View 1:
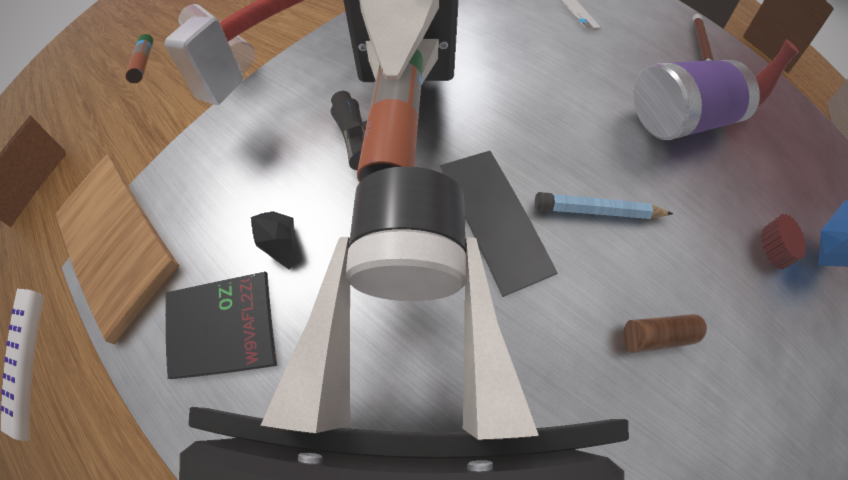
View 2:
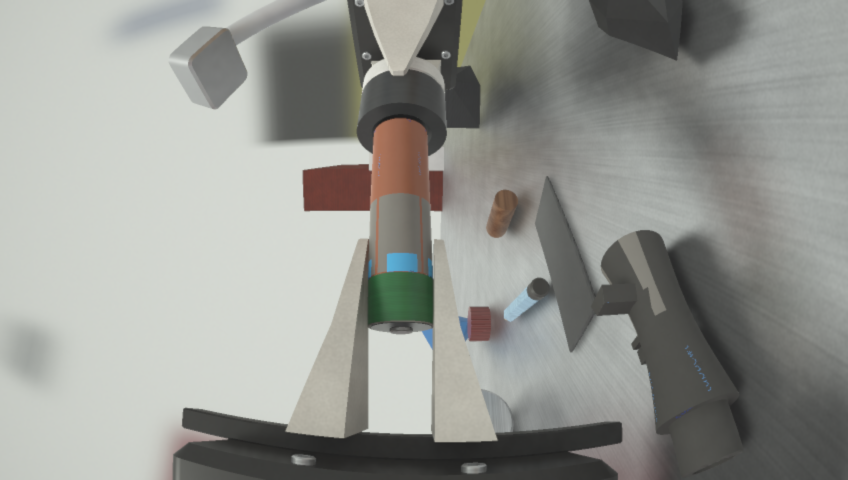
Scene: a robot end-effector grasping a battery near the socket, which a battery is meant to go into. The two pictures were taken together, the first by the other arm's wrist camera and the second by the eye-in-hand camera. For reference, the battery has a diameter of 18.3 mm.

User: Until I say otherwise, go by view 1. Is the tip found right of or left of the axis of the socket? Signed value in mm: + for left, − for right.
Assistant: 8.2
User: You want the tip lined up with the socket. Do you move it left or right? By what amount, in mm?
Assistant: 8.2 mm right
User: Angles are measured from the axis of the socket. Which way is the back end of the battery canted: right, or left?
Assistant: It's canted right.
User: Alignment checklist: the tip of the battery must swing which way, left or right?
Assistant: right
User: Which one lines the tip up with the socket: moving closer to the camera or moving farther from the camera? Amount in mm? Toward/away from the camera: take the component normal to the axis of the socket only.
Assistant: 1.2 mm closer
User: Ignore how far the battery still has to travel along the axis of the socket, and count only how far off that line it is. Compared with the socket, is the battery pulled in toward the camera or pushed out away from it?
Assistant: Pushed out
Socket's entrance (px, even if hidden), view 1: (409, 198)
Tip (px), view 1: (384, 179)
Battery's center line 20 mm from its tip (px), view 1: (390, 134)
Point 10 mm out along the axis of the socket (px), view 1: (410, 172)
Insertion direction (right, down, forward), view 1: [-0.02, 0.90, -0.43]
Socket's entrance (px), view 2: (401, 134)
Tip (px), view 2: (400, 135)
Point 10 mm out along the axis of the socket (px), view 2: (400, 155)
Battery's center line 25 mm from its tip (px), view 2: (400, 197)
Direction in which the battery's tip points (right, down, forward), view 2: [-0.03, -0.92, 0.40]
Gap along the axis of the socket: 7.3 mm
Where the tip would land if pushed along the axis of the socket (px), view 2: (401, 119)
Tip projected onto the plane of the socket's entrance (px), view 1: (383, 199)
